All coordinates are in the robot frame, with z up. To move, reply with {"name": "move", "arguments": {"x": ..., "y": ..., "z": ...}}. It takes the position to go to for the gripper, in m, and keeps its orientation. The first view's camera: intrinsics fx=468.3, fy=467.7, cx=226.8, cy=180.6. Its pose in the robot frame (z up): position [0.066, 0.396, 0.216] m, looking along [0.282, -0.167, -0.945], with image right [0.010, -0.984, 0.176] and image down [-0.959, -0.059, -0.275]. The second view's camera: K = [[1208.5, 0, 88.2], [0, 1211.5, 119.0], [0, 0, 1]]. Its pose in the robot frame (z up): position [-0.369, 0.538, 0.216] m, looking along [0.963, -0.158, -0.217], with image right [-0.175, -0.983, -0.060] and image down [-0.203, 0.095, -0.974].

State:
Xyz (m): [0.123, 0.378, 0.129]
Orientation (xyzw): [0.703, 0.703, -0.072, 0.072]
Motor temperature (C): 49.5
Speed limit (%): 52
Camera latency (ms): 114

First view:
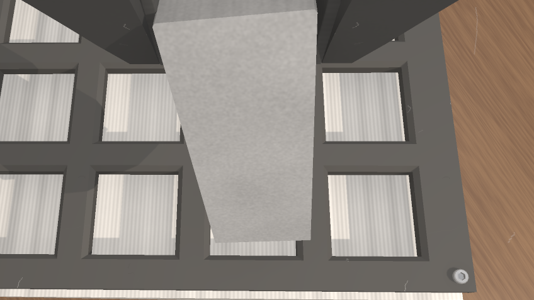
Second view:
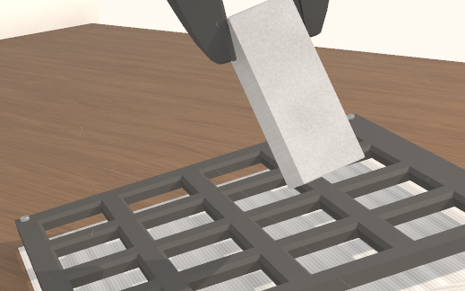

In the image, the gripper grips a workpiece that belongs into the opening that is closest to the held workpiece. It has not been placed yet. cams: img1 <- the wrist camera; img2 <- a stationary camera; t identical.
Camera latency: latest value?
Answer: 114 ms

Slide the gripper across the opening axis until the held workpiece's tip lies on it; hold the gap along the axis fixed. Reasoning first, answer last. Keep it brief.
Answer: Now at [0.123, 0.378, 0.129]
Move by [0.005, 0.002, 0.000]
x: 0.123 + 0.005 = 0.128
y: 0.378 + 0.002 = 0.380
z: 0.129 + 0.000 = 0.129
So: {"name": "move", "arguments": {"x": 0.128, "y": 0.380, "z": 0.129}}
